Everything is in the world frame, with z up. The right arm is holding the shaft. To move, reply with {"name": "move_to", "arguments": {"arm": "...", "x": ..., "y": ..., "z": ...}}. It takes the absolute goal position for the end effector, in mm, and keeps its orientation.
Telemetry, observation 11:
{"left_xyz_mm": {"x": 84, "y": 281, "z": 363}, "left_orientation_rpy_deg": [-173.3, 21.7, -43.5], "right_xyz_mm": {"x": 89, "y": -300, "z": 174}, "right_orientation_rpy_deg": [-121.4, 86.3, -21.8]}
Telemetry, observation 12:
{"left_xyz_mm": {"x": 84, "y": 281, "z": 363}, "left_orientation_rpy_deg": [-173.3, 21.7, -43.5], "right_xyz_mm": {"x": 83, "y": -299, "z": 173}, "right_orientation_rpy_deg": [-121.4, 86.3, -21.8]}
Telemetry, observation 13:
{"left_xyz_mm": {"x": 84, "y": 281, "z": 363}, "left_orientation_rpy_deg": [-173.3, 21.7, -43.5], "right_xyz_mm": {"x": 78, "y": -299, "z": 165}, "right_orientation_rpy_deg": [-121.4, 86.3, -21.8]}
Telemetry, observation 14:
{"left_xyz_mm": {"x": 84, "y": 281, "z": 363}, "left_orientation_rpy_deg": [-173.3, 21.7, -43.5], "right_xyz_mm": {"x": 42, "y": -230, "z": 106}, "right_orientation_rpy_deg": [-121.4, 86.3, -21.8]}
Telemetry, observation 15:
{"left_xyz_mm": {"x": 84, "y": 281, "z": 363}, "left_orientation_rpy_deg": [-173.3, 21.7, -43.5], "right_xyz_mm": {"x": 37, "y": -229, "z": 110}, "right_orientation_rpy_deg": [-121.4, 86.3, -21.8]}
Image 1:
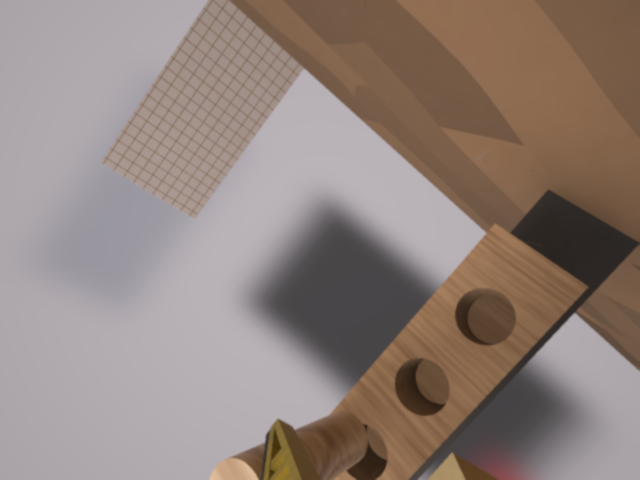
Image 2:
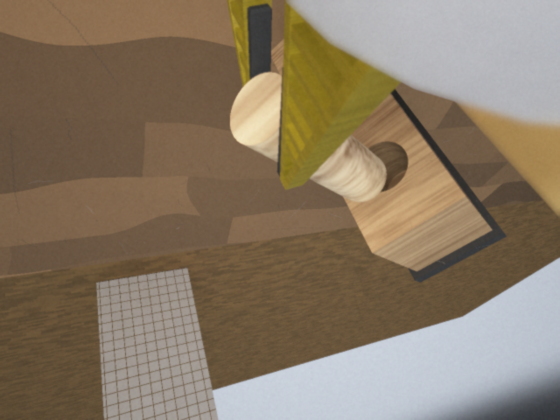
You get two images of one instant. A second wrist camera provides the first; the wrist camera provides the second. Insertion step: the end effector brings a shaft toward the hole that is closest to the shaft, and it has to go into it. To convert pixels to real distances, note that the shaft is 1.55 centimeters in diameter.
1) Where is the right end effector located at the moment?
{"x": 37, "y": -229, "z": 110}
